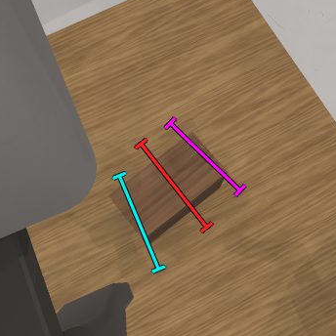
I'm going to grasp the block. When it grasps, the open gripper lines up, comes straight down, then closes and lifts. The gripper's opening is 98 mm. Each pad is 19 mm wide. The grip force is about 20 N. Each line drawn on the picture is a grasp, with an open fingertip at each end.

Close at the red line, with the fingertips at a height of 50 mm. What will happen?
It's held firmly, and lifts cleanly.
